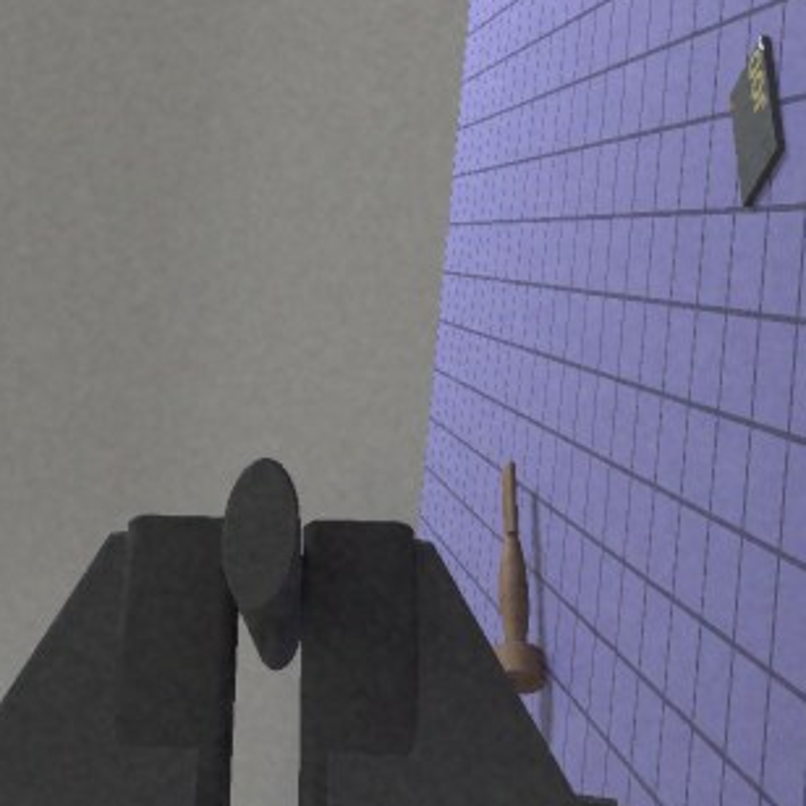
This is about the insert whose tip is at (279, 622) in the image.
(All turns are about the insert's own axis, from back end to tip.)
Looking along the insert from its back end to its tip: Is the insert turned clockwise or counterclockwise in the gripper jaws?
clockwise
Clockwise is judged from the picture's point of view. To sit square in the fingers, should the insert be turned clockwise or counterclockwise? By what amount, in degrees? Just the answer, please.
counterclockwise, 4°
